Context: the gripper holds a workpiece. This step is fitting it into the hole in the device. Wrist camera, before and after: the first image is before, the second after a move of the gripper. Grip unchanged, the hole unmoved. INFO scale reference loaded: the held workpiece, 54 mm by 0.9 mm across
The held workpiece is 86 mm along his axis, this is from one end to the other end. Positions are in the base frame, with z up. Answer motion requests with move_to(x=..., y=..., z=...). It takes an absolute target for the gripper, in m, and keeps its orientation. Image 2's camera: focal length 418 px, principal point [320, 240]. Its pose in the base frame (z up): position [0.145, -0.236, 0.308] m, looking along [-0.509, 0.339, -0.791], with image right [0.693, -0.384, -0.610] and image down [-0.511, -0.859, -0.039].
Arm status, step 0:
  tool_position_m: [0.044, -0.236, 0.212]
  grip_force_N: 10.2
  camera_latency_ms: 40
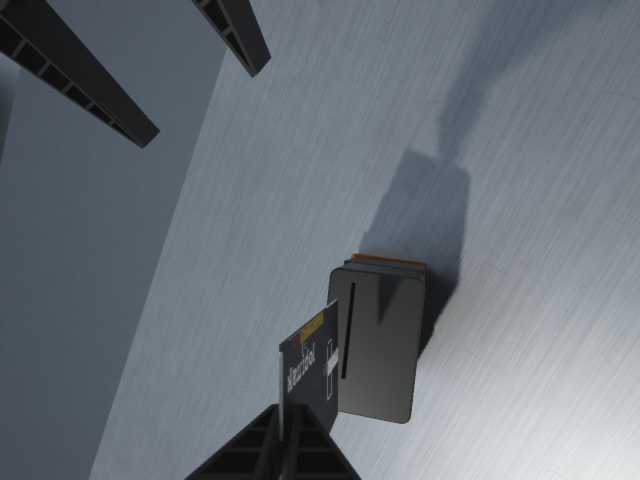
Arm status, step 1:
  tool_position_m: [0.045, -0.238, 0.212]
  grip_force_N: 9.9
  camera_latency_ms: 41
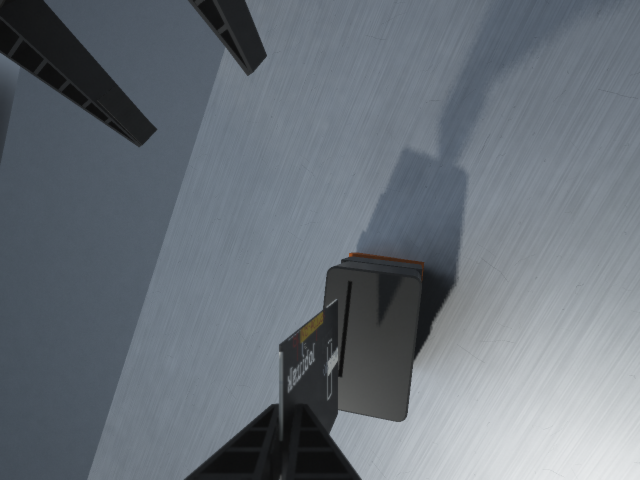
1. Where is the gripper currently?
[0.045, -0.238, 0.212]
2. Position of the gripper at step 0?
[0.044, -0.236, 0.212]
